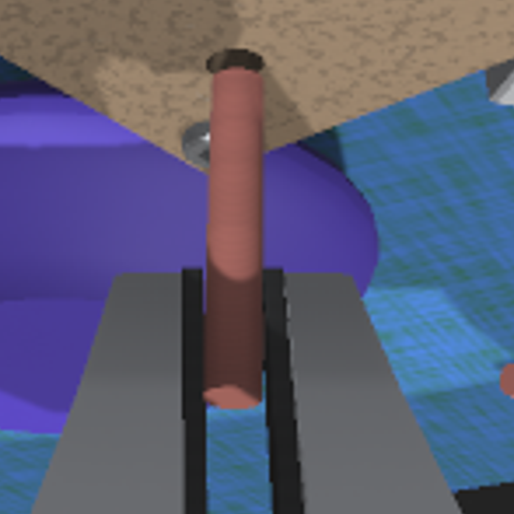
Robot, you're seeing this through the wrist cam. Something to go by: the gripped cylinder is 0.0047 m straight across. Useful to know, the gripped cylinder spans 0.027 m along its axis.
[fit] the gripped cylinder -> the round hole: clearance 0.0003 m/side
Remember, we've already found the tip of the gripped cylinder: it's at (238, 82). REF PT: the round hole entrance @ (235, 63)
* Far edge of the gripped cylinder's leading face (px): (238, 95)
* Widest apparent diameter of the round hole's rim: 59 px
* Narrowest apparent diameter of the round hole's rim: 31 px
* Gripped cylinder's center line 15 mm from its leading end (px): (235, 246)
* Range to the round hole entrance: 14.9 cm
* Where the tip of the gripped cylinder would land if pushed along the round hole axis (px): (237, 66)
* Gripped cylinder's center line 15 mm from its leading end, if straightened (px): (242, 246)
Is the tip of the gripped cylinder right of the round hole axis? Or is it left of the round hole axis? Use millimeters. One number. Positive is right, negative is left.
0.2
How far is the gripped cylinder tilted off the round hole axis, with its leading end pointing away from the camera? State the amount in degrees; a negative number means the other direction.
0
